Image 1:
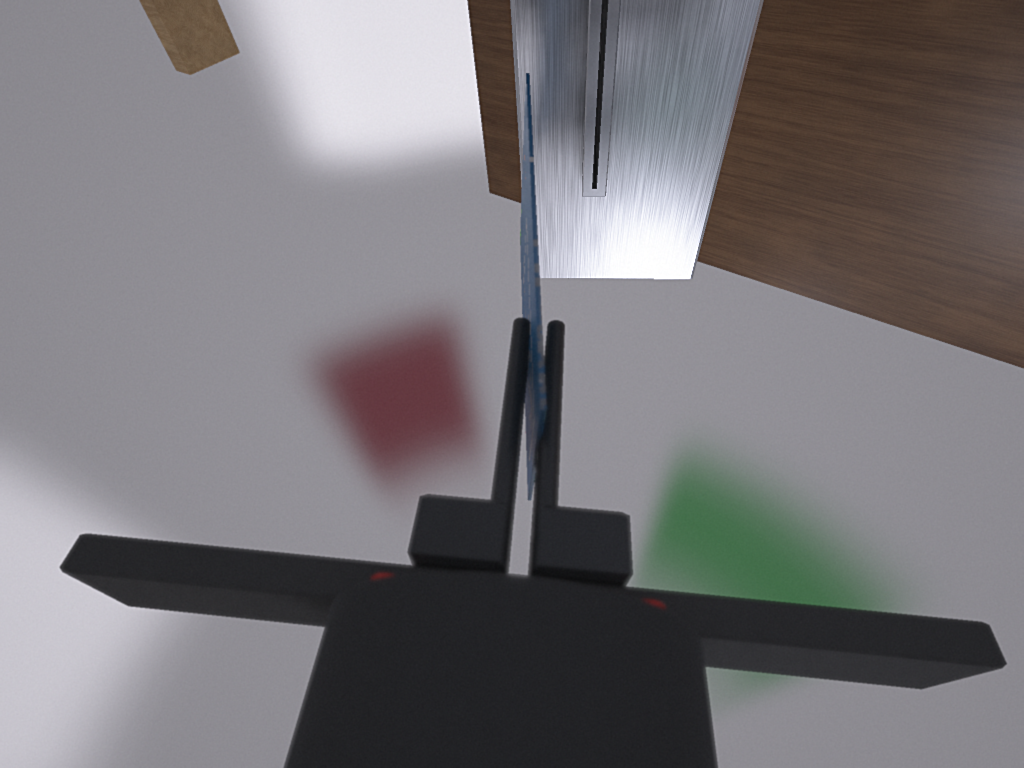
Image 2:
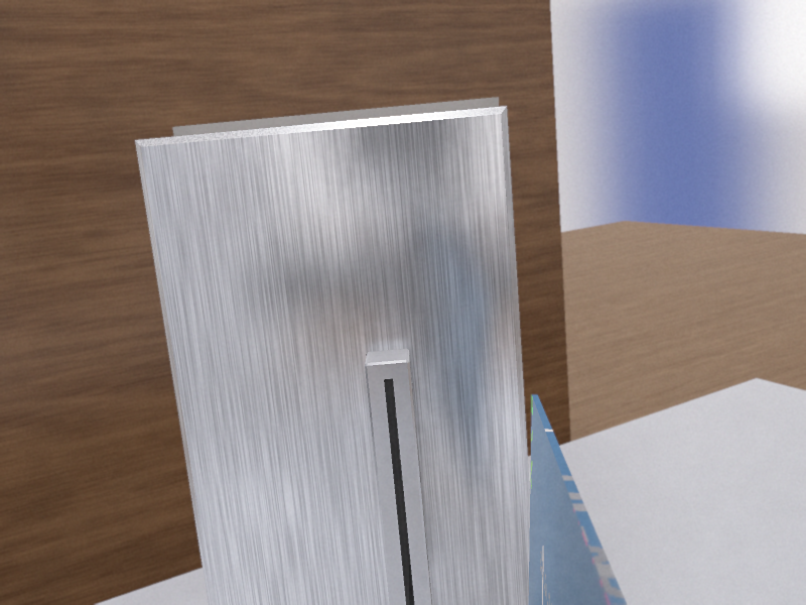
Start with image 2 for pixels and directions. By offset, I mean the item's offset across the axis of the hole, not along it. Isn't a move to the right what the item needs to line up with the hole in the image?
No
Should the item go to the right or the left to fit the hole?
It should go to the left.
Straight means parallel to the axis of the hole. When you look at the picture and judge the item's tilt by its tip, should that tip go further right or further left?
The tip should go further left.
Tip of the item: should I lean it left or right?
Left.
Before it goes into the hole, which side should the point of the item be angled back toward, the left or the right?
It should be angled back toward the left.
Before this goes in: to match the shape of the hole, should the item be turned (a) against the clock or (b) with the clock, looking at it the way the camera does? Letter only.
a
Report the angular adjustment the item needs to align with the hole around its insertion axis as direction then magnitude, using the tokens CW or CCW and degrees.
CCW 5
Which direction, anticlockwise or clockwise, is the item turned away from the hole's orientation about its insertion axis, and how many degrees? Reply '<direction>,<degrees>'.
clockwise,5
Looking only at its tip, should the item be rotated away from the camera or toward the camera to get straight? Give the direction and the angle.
Toward the camera, 11°
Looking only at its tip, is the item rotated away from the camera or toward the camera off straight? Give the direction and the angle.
Away from the camera, 11°
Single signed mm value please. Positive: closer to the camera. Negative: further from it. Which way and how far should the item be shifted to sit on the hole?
-3
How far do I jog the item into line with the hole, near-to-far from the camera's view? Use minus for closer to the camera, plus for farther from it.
+3 mm
